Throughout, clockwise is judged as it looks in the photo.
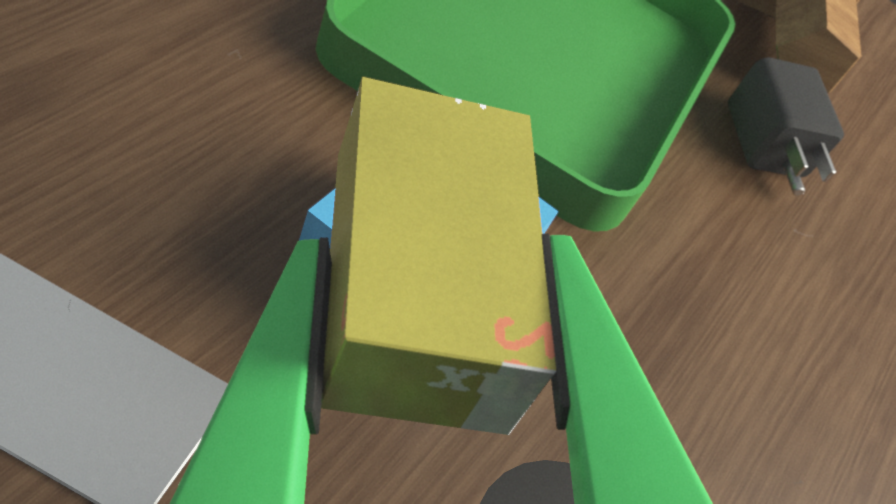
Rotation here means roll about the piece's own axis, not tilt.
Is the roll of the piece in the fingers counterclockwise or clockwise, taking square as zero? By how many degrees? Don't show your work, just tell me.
Clockwise, 18 degrees
